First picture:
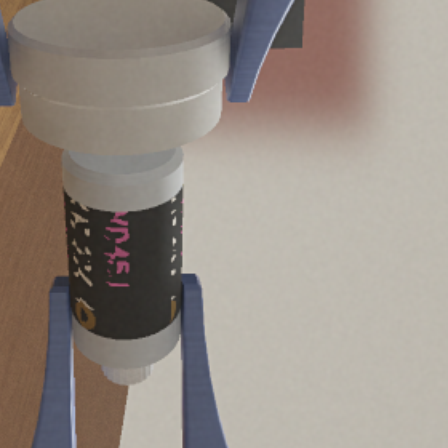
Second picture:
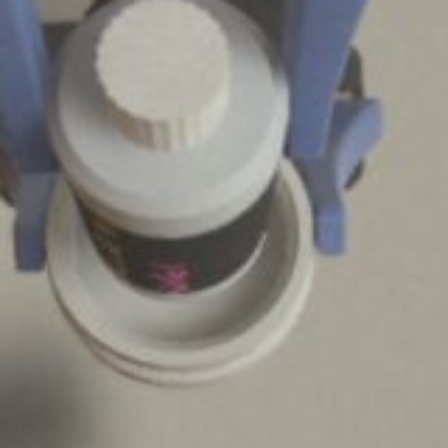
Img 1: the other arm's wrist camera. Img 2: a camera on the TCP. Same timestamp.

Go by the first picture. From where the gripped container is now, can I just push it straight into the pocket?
Yes. It's lined up and straight, so guide it straight in.
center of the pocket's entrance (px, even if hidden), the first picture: (121, 108)
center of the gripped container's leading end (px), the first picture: (122, 147)
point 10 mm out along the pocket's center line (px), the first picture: (122, 144)
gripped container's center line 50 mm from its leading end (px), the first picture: (126, 303)
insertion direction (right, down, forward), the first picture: [-0.01, -0.92, -0.39]
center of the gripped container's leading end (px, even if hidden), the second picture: (178, 215)
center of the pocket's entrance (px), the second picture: (179, 231)
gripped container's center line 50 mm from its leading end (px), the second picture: (169, 122)
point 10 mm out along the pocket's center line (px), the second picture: (178, 217)
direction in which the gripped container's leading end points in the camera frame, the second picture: [0.00, 0.32, 0.95]
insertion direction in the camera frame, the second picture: [0.00, 0.32, 0.95]
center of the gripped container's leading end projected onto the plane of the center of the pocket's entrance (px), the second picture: (179, 231)
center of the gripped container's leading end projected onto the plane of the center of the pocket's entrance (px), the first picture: (121, 108)
